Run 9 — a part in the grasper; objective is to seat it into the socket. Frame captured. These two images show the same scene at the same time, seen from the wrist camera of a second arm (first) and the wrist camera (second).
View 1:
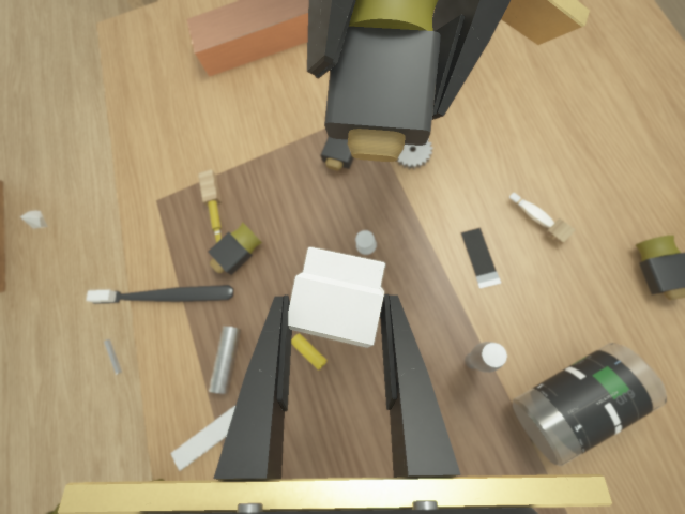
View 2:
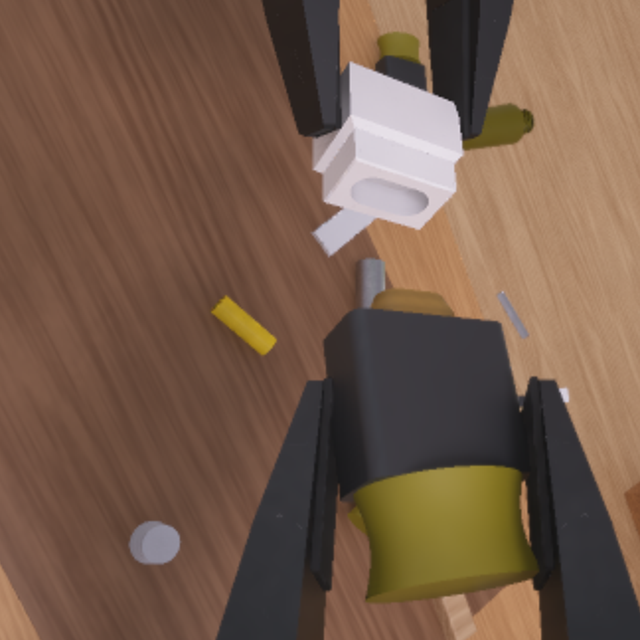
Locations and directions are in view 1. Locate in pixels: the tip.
(374, 157)
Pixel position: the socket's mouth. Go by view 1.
(348, 255)
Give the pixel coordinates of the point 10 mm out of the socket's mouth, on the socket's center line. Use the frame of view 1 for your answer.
(355, 222)
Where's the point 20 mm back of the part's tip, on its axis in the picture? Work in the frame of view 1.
(381, 86)
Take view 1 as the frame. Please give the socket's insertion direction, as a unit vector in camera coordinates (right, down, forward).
[-0.21, 0.98, 0.00]
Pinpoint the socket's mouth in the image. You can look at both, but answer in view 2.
(390, 197)
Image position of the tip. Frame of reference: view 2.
(408, 299)
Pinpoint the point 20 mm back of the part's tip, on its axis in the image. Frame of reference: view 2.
(427, 411)
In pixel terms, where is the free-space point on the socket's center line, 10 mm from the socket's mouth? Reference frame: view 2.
(392, 239)
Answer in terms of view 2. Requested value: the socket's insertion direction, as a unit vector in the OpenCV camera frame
[-0.07, -0.88, 0.48]
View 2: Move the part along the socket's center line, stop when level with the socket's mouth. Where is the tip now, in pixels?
(400, 170)
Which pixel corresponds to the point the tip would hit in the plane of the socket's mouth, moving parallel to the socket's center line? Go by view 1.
(353, 256)
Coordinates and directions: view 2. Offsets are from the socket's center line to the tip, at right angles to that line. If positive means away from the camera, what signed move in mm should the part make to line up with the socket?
+8.0 mm
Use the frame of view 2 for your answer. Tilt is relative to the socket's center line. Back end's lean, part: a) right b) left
a
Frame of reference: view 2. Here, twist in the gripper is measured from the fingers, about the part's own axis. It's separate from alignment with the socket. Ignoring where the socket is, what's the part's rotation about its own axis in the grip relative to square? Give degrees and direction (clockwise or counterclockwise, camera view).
29° clockwise
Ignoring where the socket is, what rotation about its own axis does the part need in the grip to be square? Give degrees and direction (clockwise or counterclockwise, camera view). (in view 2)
29° counterclockwise
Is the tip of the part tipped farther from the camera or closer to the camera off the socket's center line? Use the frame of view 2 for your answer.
closer
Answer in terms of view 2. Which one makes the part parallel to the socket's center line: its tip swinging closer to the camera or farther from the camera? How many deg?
3 degrees farther
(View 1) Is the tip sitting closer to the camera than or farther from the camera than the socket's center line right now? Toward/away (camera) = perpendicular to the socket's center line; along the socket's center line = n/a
closer
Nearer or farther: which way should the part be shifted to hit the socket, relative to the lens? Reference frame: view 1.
Farther
